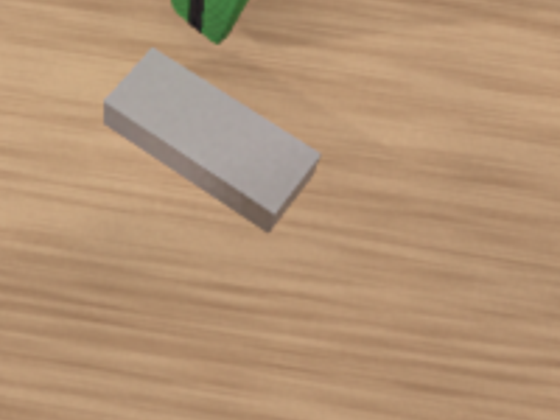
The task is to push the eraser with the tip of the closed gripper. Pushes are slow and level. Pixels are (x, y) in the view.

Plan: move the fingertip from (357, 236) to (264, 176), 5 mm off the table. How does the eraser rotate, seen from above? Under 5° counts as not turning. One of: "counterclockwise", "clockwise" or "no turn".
no turn
